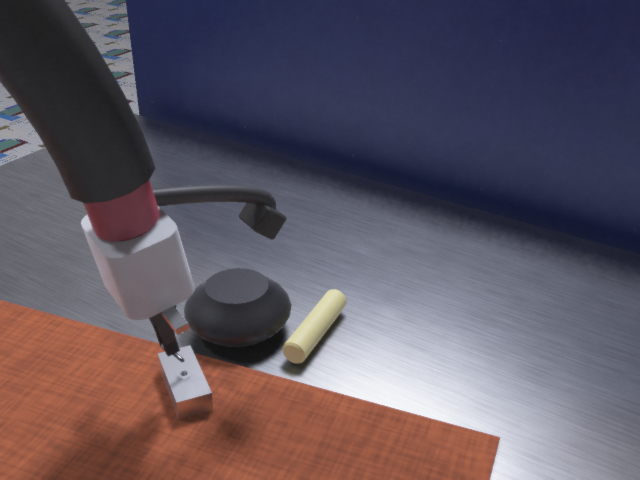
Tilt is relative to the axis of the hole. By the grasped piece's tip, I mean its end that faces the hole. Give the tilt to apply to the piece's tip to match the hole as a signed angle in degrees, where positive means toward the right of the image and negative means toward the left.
-30°
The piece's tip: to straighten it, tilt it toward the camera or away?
Toward, by 14°.
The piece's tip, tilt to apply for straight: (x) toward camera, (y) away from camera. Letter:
x
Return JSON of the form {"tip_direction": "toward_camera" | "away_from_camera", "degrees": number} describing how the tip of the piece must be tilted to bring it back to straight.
{"tip_direction": "toward_camera", "degrees": 14}
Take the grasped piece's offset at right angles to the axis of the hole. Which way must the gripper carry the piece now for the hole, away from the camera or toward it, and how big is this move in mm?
Toward the camera, 2.1 mm.
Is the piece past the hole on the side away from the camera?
Yes
